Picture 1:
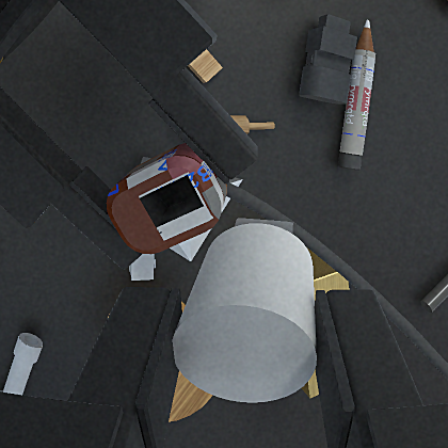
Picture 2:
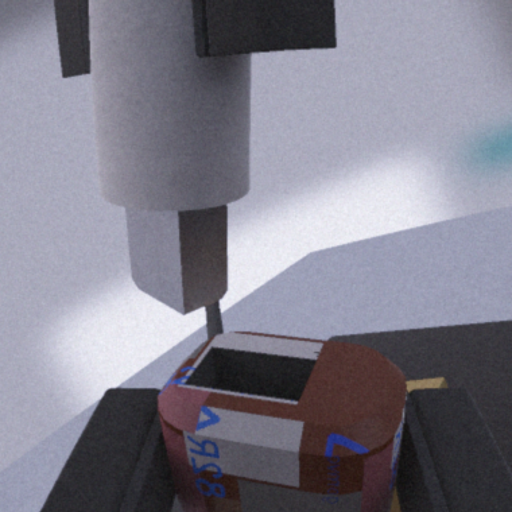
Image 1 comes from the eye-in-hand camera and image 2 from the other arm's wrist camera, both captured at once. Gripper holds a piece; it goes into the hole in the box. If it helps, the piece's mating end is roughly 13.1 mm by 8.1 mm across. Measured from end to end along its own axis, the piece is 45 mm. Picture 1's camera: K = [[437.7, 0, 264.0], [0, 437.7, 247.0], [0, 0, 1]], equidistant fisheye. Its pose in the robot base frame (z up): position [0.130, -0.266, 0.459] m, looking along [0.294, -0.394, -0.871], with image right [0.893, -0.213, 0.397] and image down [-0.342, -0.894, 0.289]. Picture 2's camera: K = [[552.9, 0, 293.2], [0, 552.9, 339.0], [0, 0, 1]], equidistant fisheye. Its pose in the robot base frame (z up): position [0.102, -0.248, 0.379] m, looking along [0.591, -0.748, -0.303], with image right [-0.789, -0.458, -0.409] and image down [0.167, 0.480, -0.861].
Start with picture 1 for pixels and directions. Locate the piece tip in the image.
(264, 233)
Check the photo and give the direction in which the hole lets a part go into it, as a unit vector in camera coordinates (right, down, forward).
[0.01, -0.43, 0.90]
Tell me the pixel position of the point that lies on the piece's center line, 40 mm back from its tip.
(246, 338)
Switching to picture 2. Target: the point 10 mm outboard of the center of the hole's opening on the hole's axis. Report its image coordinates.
(245, 293)
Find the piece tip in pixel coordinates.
(179, 294)
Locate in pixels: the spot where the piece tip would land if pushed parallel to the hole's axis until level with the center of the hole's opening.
(179, 297)
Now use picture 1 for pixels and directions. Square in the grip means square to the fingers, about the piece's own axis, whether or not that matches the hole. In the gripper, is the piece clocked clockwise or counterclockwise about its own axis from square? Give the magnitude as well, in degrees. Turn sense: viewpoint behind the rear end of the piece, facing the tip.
clockwise, 1.8°
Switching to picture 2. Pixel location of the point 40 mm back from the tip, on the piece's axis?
(169, 13)
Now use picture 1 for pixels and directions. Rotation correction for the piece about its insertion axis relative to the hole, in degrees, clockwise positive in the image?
-27.5
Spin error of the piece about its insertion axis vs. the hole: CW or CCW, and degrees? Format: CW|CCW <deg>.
CW 27.5
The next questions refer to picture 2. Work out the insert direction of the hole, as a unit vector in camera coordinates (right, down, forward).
[0.02, 0.86, 0.50]
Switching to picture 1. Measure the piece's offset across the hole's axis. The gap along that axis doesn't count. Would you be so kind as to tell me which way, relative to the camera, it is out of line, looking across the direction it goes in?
Away from the camera
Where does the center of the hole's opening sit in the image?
(171, 202)
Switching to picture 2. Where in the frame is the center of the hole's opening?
(251, 371)
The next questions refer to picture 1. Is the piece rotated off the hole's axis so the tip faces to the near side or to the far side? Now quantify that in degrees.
near side, 2.2°
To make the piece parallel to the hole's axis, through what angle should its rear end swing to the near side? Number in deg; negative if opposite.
2.2
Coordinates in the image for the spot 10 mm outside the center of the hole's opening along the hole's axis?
(161, 217)
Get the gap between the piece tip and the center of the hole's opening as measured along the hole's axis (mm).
0.6 mm
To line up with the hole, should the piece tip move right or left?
left
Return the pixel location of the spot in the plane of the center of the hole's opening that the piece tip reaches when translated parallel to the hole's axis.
(264, 232)
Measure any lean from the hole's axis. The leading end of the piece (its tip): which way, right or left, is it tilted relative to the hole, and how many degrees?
Right, 2.9°
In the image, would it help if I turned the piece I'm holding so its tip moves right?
No
